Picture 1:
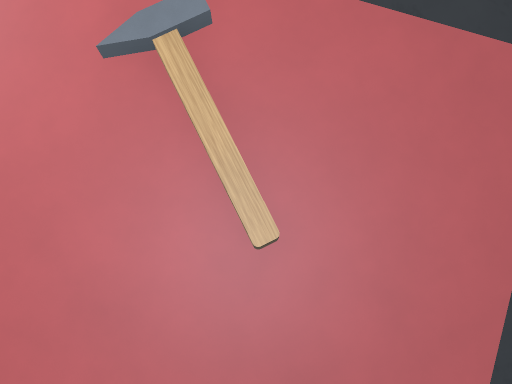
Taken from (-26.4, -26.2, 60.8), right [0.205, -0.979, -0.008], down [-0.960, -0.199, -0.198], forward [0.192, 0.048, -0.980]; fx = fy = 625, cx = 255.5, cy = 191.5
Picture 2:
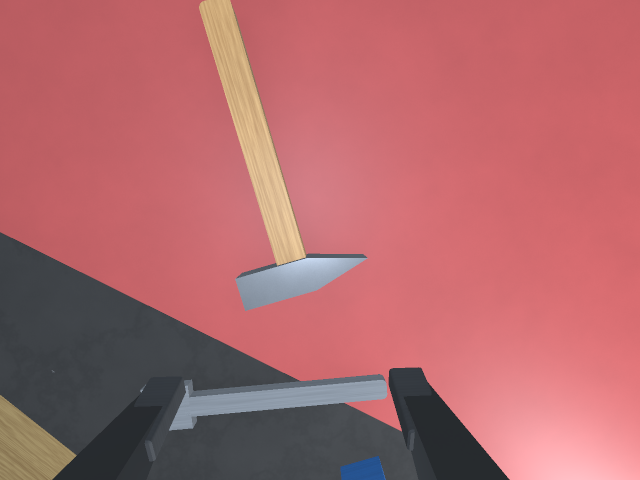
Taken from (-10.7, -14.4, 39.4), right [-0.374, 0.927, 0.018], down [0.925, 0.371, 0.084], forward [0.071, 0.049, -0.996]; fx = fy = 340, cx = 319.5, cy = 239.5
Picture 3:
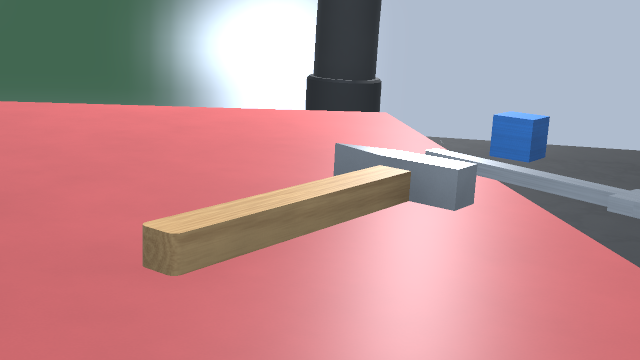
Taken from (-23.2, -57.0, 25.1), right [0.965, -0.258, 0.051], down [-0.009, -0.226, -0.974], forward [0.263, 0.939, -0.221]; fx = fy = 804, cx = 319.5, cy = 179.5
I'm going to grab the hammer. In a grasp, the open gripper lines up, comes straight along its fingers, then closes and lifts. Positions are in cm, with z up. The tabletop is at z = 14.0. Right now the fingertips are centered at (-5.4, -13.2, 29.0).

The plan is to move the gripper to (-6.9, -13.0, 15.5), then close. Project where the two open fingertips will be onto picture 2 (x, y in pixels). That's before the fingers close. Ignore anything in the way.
(267, 269) and (358, 267)

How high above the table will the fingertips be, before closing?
1.5 cm

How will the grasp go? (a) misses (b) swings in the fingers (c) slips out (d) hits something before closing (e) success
d
